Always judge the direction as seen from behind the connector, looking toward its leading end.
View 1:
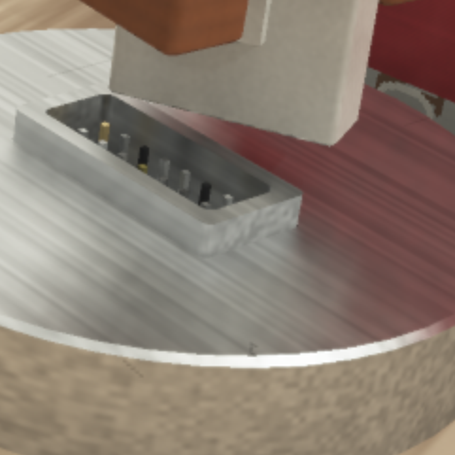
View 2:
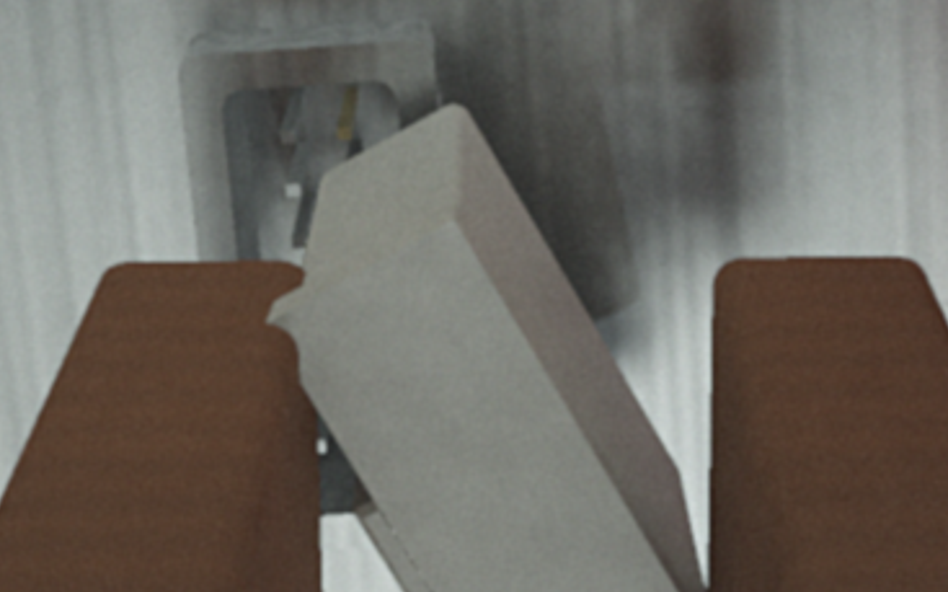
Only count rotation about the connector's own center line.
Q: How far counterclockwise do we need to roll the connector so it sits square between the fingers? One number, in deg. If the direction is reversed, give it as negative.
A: -29
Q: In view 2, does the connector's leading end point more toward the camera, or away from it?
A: Away
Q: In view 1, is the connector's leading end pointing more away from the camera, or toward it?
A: Away
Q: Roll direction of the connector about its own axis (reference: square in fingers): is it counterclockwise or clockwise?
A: Counterclockwise
